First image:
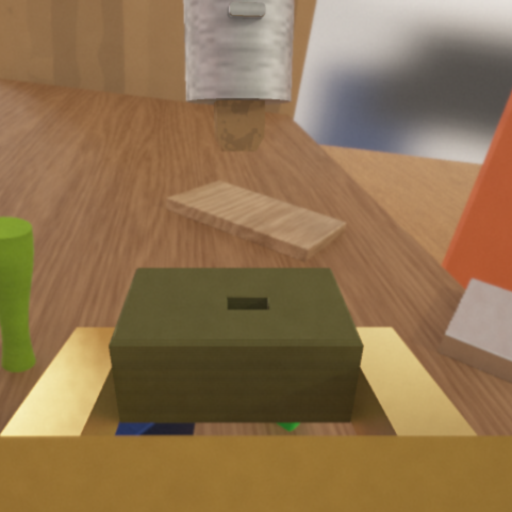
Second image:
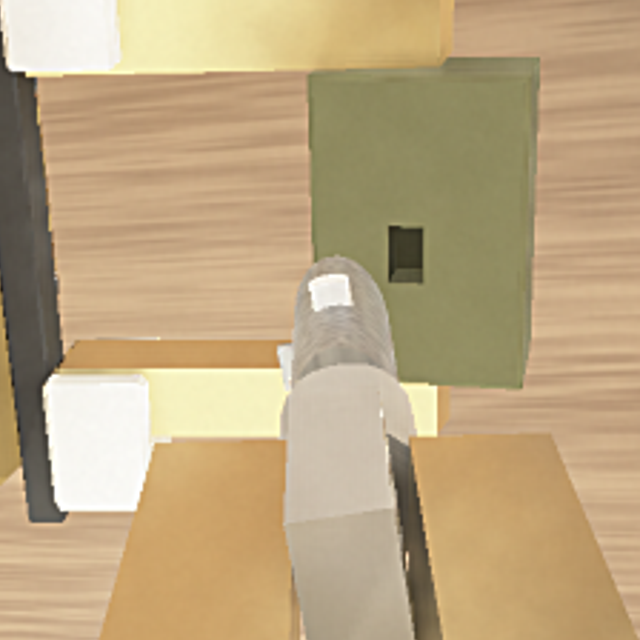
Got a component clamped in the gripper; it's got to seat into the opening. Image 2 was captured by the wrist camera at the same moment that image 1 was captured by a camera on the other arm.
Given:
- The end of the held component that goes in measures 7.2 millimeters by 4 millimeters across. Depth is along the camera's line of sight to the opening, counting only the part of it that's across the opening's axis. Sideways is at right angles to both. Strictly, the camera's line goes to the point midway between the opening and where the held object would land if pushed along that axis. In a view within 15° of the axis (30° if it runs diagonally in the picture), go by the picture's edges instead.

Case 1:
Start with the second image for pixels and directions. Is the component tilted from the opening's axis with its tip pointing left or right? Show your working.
Tip at [340, 305]
50 mm back along its center line: [352, 496]
If it were straight, that would be at [216, 496]
The difference has a component of 116.1 px right
At about 12.41 px/mm, that's 116.1 / 12.41 = 9.4 mm
Its rear end leans asin(9.4 / 50) = 11° that way, so its tip points left
Answer: Left
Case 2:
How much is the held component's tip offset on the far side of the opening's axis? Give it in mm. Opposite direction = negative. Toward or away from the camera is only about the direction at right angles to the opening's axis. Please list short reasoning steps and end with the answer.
The second image: tip at [340, 305], opening at [405, 255]
The first image: tip at [238, 151], opening at [247, 302]
Let g be the gap along the axis, d the offset away from the second image's camera, and s the offset to the right in the second image
s ≈ -3.7 mm
In the second image it looks 8.7 mm out along the axis: 0.31 g + 0.95 d + 0.03 s = 8.7
In the first image it looks 23.5 mm out along the axis: 0.87 g - 0.23 d + 0.44 s = 23.5
Solving: g = 28.8 mm, d = -0.1 mm
Answer: -0.1
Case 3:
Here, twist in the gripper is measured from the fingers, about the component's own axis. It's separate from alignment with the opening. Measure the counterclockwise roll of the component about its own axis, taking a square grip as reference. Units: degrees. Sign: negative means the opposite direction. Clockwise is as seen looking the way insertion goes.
8
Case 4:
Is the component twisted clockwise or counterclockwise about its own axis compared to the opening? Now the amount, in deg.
Counterclockwise, 8 degrees
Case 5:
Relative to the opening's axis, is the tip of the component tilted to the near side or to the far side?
Far side
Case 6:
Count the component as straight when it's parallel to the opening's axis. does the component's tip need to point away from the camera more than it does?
no
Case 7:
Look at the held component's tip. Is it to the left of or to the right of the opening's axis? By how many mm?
Left, 3.7 mm
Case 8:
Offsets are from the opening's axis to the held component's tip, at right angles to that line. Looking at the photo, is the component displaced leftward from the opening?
Yes
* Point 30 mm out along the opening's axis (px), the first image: [252, 140]
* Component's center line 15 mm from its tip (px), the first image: [239, 44]
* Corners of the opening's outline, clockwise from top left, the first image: [226, 296], [267, 296], [269, 309], [227, 309]
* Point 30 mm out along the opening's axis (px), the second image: [364, 327]
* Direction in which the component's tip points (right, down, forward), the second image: [0.00, -0.36, 0.93]
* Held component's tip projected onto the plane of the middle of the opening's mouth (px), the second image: [383, 239]
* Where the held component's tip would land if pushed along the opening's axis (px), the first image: [236, 310]
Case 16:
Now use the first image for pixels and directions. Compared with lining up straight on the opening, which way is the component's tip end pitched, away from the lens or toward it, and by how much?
Toward the lens, 13°
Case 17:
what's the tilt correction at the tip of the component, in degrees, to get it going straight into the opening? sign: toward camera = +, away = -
-13°
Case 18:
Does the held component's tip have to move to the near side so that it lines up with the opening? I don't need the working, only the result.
No
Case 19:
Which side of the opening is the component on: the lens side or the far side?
the lens side
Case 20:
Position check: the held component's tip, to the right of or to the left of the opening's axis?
Left
